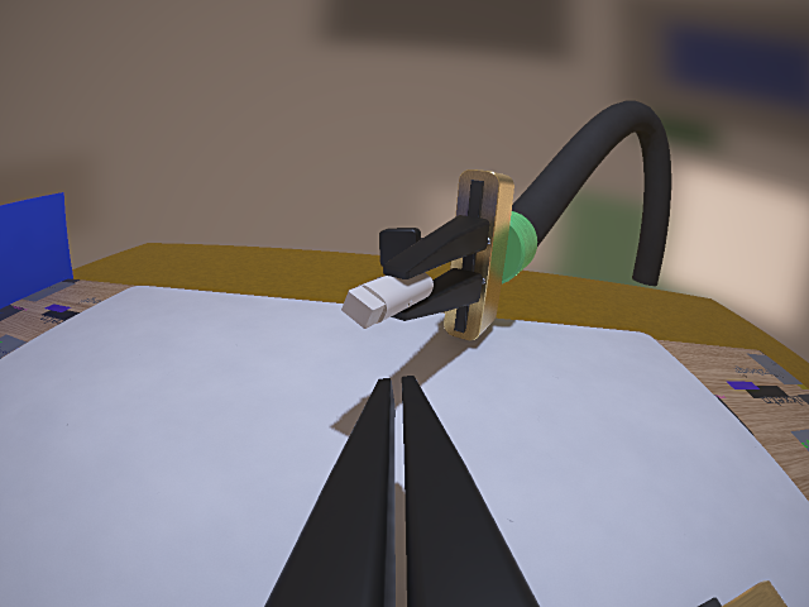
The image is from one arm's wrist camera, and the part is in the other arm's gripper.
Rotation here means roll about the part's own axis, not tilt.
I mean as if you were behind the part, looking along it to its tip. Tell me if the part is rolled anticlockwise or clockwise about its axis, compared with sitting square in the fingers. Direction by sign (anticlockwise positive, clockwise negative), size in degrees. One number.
22
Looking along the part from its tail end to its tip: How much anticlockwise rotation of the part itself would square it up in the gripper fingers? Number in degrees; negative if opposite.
-22
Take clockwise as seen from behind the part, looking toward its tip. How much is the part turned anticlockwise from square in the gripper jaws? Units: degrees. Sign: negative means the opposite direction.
22
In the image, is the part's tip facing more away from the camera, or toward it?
Toward
